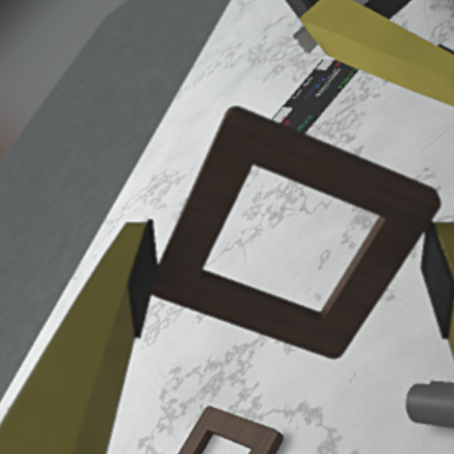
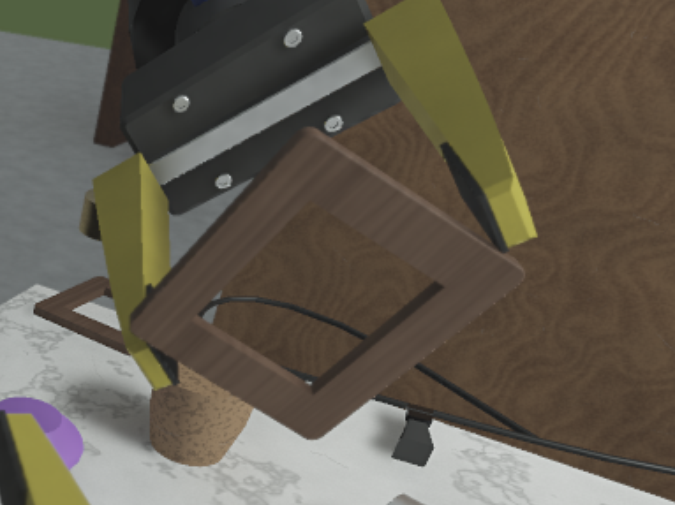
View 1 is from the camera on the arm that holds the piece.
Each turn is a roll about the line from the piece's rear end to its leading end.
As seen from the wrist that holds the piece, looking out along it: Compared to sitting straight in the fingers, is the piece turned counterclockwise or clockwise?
clockwise
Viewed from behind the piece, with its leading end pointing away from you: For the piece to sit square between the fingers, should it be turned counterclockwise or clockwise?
counterclockwise
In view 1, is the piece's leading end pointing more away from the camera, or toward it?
away
